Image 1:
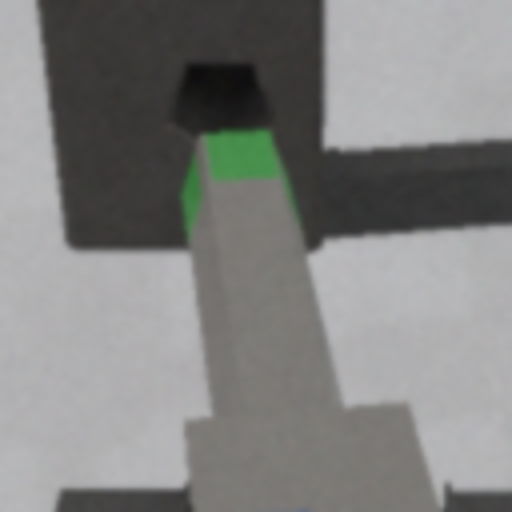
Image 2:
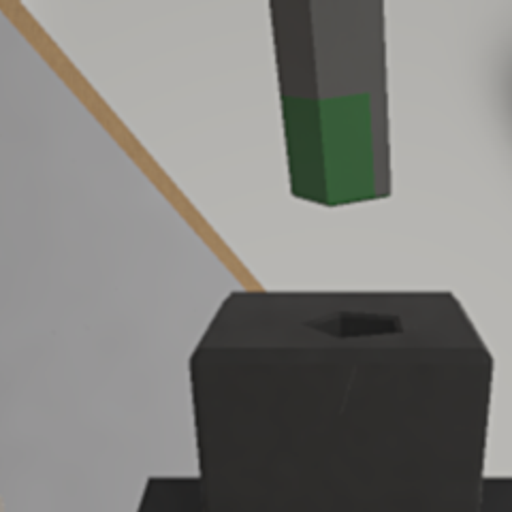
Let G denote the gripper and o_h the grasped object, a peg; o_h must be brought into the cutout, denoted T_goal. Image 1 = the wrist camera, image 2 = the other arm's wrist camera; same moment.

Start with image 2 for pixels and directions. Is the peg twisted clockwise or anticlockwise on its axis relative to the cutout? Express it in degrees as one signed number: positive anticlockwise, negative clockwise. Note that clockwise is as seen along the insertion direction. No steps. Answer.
0
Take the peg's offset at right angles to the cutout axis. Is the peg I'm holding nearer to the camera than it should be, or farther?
It's nearer than it should be.
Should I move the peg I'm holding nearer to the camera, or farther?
I should move it farther.
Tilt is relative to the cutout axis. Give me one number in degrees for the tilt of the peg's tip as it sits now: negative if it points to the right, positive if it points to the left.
-5°
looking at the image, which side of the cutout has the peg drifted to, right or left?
left
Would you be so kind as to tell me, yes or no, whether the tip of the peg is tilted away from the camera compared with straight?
Yes
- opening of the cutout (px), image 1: [221, 108]
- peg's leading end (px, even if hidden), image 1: [235, 173]
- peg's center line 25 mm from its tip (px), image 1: [252, 262]
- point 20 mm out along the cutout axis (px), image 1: [214, 158]
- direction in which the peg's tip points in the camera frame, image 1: [-0.14, -0.67, 0.73]
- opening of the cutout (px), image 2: [356, 323]
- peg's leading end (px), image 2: [345, 193]
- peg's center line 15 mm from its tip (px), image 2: [337, 84]
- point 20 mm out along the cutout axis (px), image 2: [357, 199]
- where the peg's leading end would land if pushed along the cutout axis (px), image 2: [345, 328]
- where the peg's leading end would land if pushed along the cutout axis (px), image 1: [241, 119]
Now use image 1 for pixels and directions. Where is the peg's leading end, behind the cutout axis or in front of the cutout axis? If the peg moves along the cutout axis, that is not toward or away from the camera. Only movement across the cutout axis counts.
behind
